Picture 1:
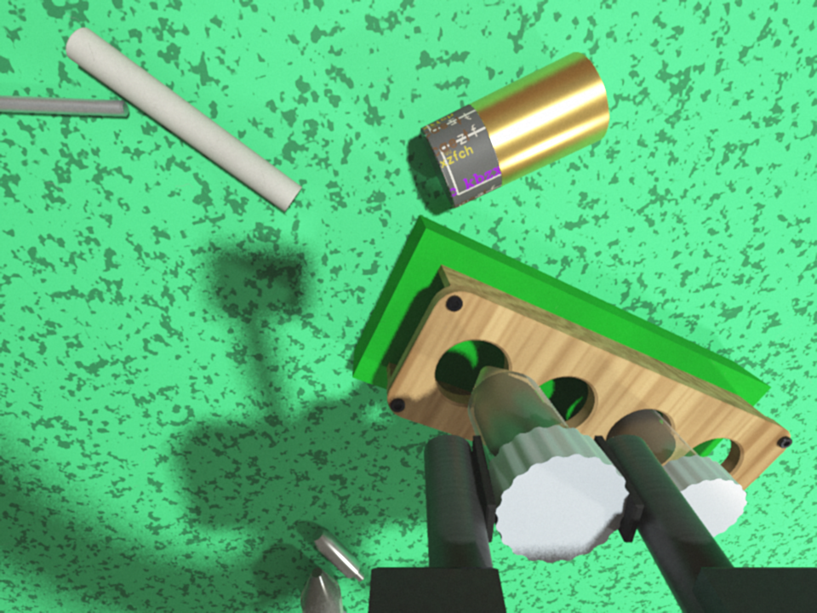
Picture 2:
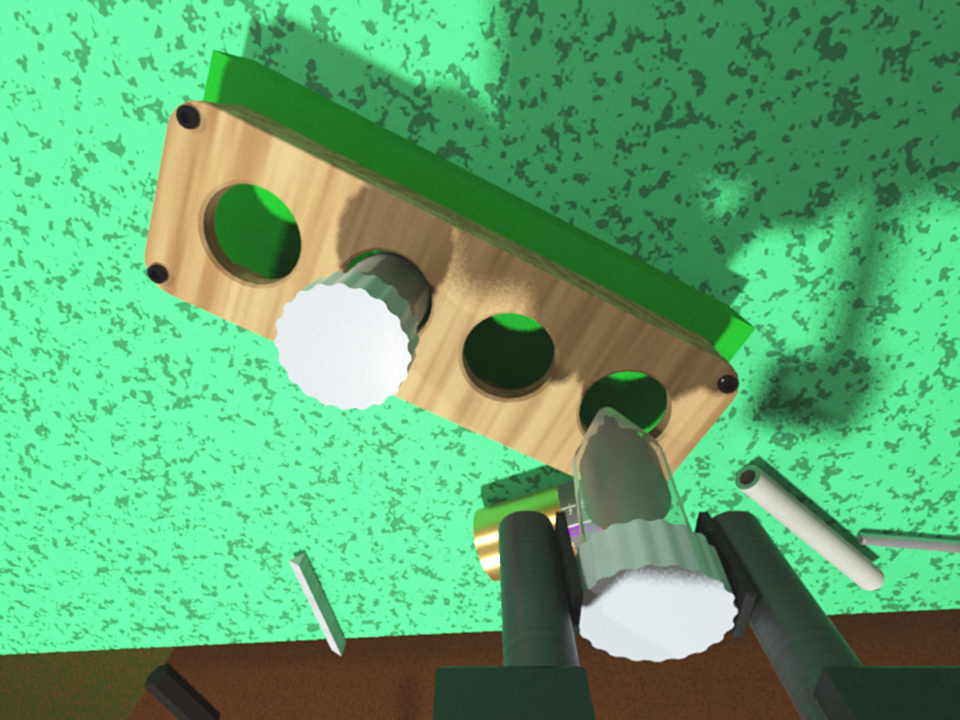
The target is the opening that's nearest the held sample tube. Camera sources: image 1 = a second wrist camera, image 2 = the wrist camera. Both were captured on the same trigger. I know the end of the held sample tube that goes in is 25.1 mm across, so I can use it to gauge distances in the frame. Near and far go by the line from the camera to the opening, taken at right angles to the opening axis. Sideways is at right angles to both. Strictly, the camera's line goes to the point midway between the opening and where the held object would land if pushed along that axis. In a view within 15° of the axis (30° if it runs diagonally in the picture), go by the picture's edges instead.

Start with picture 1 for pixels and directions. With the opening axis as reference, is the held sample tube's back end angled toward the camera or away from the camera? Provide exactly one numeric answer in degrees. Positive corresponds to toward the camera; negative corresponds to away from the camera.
5

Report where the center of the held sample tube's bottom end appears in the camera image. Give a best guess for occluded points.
[487, 373]

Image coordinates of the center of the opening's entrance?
[472, 374]

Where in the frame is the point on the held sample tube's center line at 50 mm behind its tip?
[535, 461]

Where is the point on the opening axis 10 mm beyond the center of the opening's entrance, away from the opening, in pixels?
[478, 390]

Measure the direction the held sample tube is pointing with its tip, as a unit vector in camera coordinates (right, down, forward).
[-0.08, -0.32, 0.94]

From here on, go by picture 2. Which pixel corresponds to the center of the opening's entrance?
[625, 414]

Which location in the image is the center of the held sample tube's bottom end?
[606, 415]

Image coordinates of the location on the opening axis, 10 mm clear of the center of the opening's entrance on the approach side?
[631, 431]

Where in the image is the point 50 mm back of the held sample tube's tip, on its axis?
[637, 545]

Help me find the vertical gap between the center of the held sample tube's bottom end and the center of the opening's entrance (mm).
0.4 mm

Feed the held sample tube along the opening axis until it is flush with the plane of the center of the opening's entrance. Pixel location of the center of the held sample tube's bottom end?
[606, 414]

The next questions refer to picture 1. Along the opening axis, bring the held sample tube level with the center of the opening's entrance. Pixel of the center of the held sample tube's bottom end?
[487, 372]

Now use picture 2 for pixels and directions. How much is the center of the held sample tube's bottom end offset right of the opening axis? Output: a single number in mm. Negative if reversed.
-5.6

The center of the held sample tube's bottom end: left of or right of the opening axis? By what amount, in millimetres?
left, 5.6 mm
